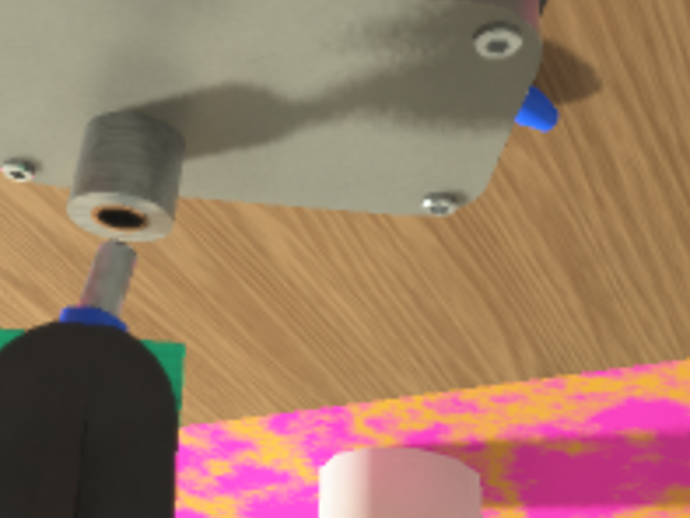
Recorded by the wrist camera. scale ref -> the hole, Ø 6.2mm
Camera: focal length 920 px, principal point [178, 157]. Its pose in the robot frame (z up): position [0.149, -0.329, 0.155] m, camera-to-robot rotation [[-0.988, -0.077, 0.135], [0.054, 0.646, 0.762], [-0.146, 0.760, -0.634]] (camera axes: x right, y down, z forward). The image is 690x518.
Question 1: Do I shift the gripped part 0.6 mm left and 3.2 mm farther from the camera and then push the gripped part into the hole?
Not yet. That move goes the wrong way. Swing the gripped part's back end 6.9° right and 3.5° farther from the camera, pivoting on its tip. Shift the gripped part 0.6 mm left and 3.2 mm closer to the camera. Then guide it straight in.
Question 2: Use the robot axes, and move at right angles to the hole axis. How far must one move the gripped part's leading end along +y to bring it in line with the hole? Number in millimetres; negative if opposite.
-3.2
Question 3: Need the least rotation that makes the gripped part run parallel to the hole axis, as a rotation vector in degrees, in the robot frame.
[-5, -6, 1]
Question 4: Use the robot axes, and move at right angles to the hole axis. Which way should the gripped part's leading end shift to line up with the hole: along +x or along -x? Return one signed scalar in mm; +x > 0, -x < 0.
-0.1
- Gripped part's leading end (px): [119, 247]
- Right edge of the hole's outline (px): [143, 222]
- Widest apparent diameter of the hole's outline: 47 px
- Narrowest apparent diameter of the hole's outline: 20 px
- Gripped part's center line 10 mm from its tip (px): [97, 315]
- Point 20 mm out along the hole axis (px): [92, 367]
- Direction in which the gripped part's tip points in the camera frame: [0.24, -0.80, 0.55]
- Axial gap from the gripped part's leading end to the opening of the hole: 2.7 mm
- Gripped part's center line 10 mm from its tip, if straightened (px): [106, 319]
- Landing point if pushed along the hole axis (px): [122, 229]
